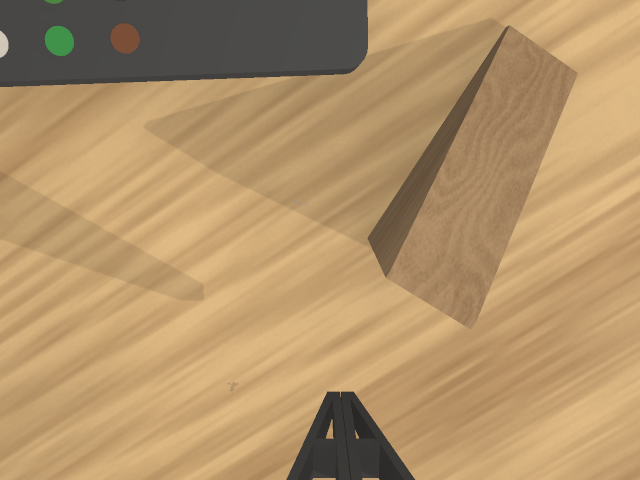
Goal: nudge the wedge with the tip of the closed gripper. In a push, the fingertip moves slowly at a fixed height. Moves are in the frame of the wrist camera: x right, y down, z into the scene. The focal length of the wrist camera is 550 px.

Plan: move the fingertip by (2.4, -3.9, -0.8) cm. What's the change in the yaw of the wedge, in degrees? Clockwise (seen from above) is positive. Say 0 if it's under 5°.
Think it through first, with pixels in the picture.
The push goes from (340, 400) to (440, 252).
In the picture, it goes mostly up.
The center of mass is at (460, 194). Projected to the push's height, it's at (475, 202).
The push's line passes through the center of mass.
Pushing up, through the center of mass, slides it with almost no turn.
Answer: 0

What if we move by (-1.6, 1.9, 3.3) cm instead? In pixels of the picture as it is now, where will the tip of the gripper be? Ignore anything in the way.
(286, 429)

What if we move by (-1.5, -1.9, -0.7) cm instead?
(282, 333)

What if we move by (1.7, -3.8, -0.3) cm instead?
(407, 252)

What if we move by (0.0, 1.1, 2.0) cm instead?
(337, 418)

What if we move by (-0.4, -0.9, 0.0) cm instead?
(325, 364)
